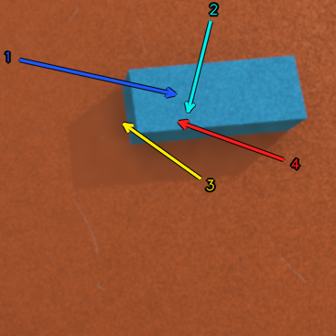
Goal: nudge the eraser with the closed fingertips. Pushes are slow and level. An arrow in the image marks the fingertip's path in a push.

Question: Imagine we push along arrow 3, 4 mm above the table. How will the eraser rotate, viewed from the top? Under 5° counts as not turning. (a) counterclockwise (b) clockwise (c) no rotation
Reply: b
